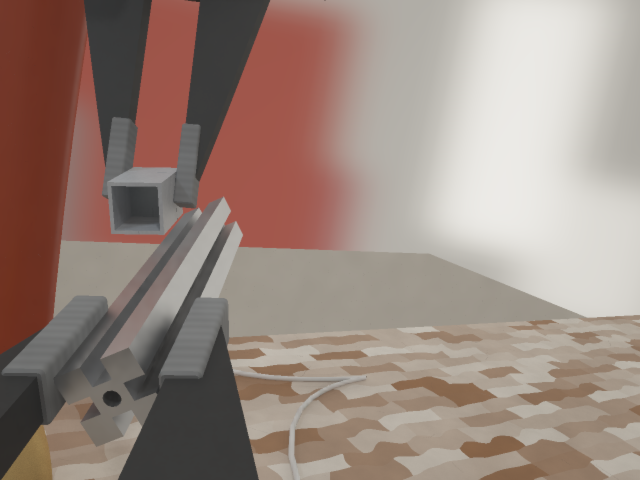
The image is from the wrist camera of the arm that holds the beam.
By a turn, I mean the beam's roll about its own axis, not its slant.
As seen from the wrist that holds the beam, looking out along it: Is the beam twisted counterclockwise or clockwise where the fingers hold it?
Counterclockwise
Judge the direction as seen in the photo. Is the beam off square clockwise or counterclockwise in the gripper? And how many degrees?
Counterclockwise, 25°
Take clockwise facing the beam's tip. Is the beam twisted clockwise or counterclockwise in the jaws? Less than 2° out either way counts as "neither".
Clockwise
